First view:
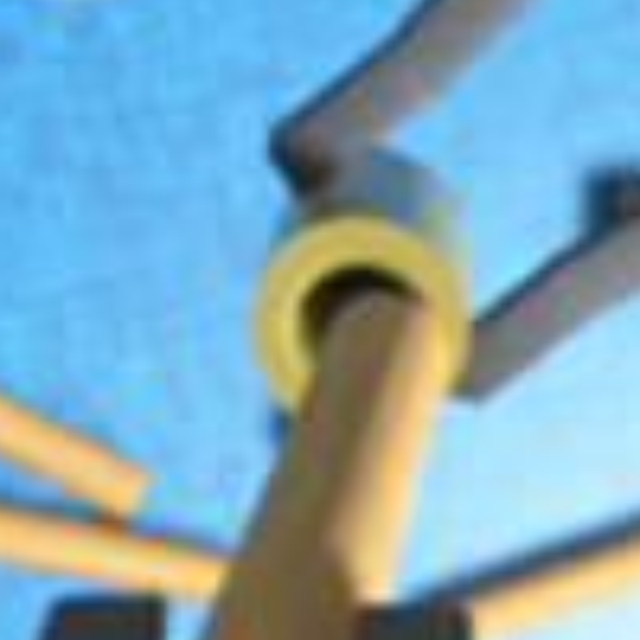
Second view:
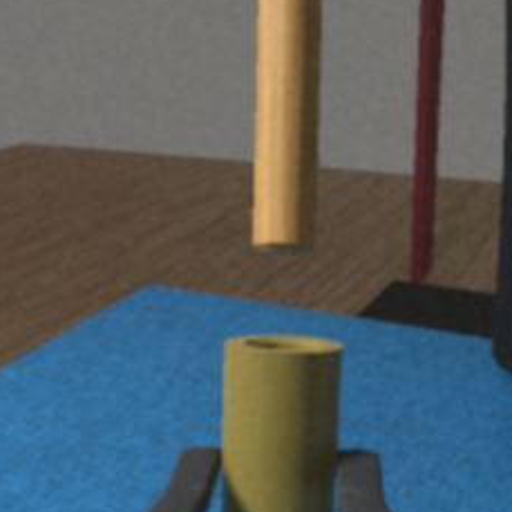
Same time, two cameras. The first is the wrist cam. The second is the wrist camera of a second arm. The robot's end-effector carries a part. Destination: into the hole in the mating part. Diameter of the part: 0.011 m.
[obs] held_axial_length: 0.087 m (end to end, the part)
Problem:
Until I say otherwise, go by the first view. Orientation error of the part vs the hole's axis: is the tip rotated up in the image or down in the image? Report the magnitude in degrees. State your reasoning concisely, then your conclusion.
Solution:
Tip at [388, 347]
50 mm back along its center line: [303, 587]
If it were straight, that would be at [370, 529]
The difference has a component of 61.5 px down in the image
At about 13.56 px/mm, that's 61.5 / 13.56 = 4.5 mm
Its rear end leans asin(4.5 / 50) = 5° that way, so its tip points up in the image
Final answer: 5 degrees up
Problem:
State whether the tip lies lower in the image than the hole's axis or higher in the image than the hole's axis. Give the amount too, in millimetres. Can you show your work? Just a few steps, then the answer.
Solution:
Tip at [388, 347], hole at [357, 328]
Gap along the axis ≈ 16.5 mm
Pushed straight in, it lands at [392, 304]
Its miss has a component of 24.4 px up in the image
Scale that way ≈ 9.99 px/mm
Offset = 24.4 / 9.99 = 2.4 mm
Final answer: 2.4 mm higher
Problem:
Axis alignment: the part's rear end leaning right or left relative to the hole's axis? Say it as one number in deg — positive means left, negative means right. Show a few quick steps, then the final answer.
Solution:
Tip at [388, 347]
50 mm back along its center line: [303, 587]
If it were straight, that would be at [370, 529]
The difference has a component of 67.1 px left
At about 14.33 px/mm, that's 67.1 / 14.33 = 4.7 mm
Its rear end leans asin(4.7 / 50) = 5° that way, so its tip points right
Final answer: 5
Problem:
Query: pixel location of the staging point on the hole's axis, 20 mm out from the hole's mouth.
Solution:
[348, 383]
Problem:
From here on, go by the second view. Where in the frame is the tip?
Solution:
[284, 253]
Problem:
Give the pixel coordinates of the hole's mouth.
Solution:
[283, 343]
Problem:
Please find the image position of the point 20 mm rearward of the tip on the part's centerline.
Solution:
[287, 138]
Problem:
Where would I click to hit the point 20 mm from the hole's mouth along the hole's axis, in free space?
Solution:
[287, 233]
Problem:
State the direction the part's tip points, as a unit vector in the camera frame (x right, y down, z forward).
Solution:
[-0.03, 1.00, 0.04]
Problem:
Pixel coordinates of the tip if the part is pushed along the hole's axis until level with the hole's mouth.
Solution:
[281, 346]
